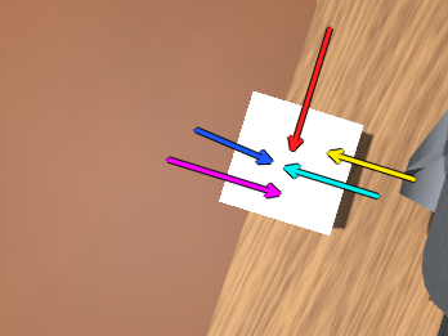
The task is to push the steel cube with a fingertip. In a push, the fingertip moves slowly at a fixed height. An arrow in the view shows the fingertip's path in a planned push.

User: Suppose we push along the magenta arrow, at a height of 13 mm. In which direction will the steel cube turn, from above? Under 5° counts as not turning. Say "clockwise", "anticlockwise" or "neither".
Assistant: anticlockwise
